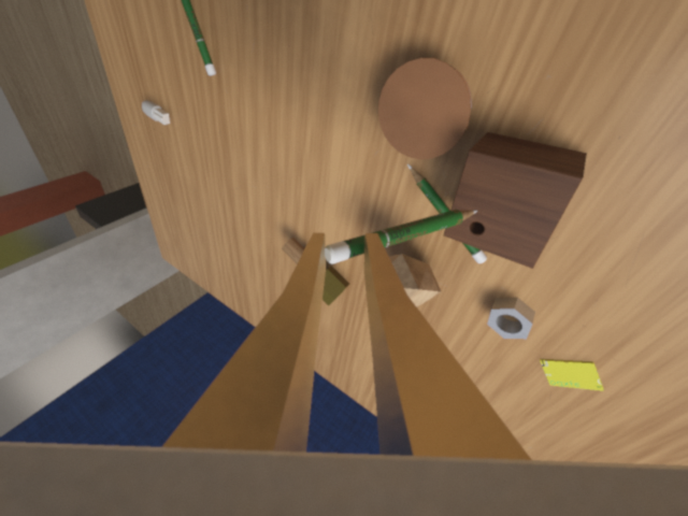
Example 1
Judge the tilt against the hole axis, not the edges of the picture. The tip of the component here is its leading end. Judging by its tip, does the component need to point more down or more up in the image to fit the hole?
up

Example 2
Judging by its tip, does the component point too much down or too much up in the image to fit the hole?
down

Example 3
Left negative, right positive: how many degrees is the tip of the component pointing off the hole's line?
25°

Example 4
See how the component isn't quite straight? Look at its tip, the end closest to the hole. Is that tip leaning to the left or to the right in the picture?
Right

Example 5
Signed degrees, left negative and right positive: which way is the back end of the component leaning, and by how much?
-25°

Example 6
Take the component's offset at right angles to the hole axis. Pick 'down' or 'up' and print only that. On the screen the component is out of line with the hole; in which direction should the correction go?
down

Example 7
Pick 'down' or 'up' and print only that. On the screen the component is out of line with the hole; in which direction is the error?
up

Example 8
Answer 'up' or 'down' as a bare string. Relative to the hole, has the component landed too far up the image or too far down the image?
up
